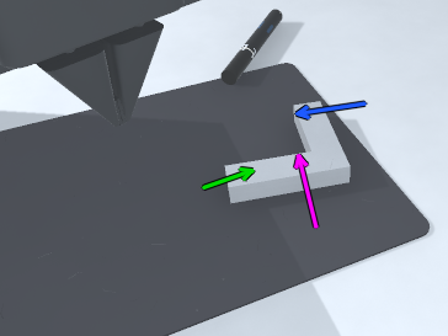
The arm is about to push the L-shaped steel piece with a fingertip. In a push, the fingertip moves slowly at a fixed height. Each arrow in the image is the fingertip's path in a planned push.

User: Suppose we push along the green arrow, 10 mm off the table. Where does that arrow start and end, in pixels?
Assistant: From (203, 187) to (251, 170)

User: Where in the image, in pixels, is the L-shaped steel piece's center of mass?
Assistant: (300, 155)

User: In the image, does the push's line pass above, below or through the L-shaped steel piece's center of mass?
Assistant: Through it

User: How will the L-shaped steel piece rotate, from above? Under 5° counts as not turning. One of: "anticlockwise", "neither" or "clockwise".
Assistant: neither
